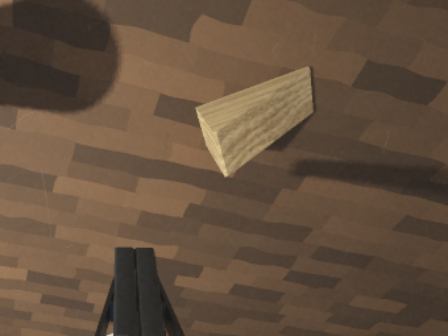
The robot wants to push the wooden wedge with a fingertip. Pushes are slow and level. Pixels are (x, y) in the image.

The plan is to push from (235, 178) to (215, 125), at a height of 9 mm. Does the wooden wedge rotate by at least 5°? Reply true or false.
true
